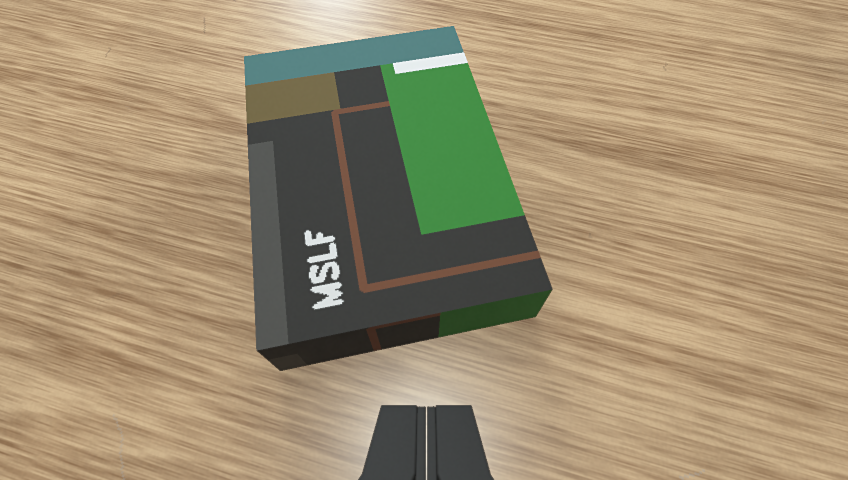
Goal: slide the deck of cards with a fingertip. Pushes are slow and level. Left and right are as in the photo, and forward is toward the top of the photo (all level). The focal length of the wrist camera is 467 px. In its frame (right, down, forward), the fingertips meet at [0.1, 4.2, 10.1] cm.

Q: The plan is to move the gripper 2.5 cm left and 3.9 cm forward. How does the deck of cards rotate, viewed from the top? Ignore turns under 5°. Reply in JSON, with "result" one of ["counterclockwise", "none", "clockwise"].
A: {"result": "clockwise"}

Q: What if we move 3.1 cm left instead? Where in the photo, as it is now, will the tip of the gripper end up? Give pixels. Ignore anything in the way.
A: [281, 432]
